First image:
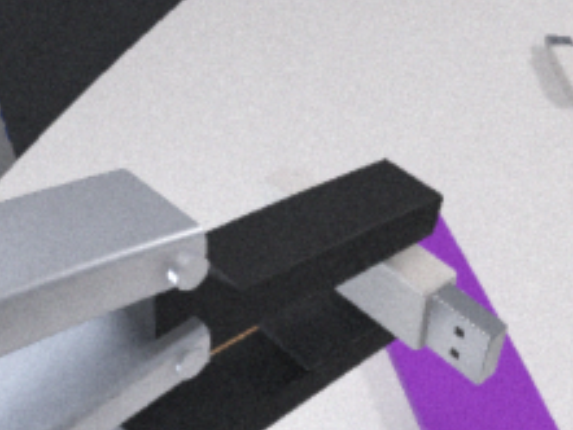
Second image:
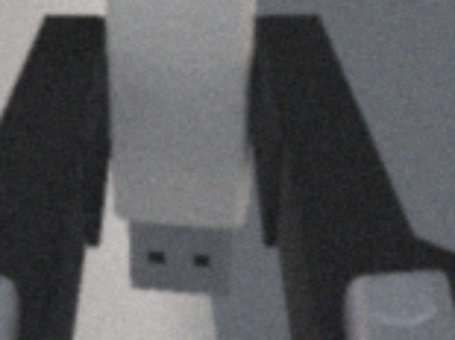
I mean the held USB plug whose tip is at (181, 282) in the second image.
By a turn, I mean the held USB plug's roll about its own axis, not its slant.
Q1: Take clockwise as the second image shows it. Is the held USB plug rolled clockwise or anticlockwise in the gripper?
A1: clockwise
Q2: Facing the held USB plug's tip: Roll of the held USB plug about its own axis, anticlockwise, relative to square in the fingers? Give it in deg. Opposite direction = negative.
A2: 7
